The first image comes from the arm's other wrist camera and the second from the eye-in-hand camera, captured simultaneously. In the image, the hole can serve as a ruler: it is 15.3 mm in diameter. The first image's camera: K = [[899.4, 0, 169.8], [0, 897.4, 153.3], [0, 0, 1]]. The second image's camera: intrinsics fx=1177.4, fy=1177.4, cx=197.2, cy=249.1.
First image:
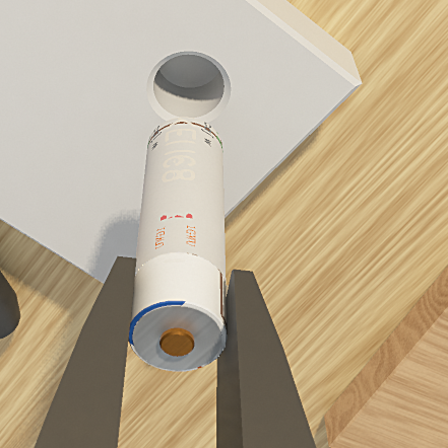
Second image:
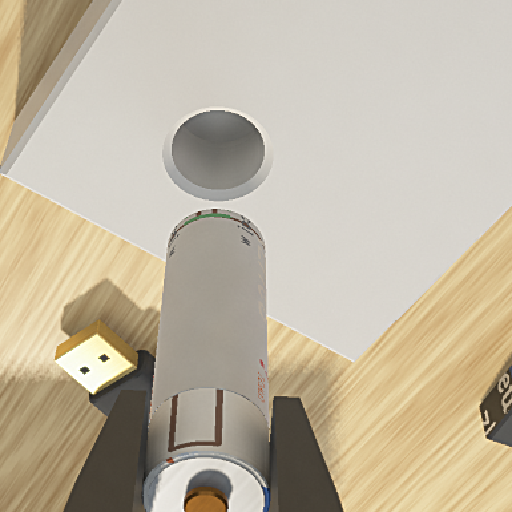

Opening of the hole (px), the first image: (188, 89)
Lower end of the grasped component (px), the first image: (185, 148)
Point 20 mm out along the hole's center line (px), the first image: (187, 135)
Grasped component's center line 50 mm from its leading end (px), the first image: (177, 339)
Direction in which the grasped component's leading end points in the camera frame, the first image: [0.04, -0.55, 0.83]
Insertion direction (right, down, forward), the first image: [0.03, -0.51, 0.86]
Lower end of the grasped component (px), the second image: (216, 249)
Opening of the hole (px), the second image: (217, 155)
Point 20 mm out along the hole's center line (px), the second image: (214, 227)
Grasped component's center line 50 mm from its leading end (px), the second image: (205, 500)
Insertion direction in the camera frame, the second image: [0.04, -0.60, 0.80]
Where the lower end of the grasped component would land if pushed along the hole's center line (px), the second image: (220, 156)
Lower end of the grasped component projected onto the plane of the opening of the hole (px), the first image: (186, 88)
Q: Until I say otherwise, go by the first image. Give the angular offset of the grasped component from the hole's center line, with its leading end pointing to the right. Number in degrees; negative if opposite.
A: 0
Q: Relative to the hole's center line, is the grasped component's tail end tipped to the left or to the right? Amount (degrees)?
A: 0°
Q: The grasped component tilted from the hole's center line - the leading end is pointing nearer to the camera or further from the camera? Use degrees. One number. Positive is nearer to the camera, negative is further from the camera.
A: 3
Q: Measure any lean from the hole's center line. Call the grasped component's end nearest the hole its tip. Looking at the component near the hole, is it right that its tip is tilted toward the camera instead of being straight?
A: Yes
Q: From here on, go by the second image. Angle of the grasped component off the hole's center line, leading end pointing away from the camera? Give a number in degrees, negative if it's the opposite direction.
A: 3
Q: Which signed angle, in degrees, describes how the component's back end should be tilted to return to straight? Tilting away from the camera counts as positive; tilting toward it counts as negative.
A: +3°
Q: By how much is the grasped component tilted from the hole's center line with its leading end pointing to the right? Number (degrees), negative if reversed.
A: 0
